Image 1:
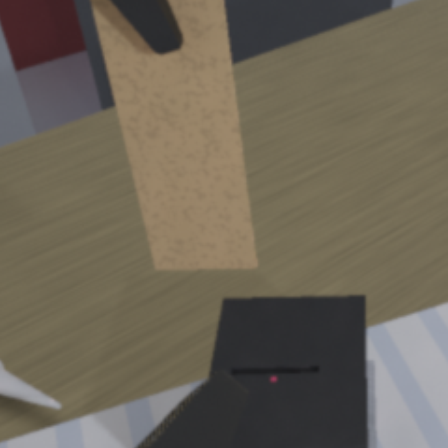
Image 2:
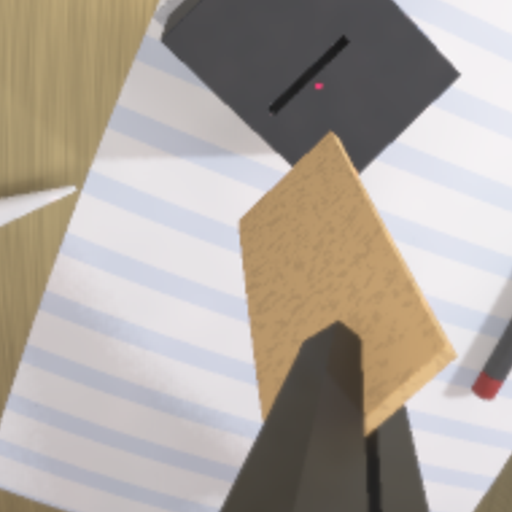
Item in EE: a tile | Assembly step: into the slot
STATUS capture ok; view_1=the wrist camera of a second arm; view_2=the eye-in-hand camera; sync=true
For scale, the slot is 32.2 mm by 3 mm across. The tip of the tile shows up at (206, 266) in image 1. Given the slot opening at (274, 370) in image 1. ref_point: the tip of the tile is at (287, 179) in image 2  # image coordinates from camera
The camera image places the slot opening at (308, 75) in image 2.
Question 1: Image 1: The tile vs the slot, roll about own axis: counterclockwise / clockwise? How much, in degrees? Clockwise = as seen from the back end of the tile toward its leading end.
0°
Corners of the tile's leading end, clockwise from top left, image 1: (157, 265), (256, 263), (256, 268), (155, 270)
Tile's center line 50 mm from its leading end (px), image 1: (183, 137)
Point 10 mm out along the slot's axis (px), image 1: (272, 352)
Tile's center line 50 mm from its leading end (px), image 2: (314, 272)
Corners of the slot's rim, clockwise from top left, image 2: (267, 109), (343, 35), (349, 42), (274, 115)
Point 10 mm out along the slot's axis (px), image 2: (312, 83)
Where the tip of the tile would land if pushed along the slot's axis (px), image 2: (270, 118)
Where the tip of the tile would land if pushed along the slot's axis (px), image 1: (226, 374)
